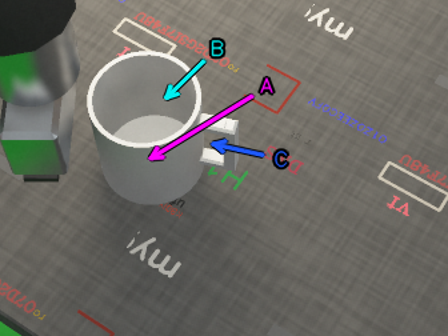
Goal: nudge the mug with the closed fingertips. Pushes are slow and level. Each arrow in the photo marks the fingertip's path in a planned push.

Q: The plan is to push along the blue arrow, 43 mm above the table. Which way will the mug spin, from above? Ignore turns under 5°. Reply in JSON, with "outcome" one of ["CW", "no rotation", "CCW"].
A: {"outcome": "no rotation"}
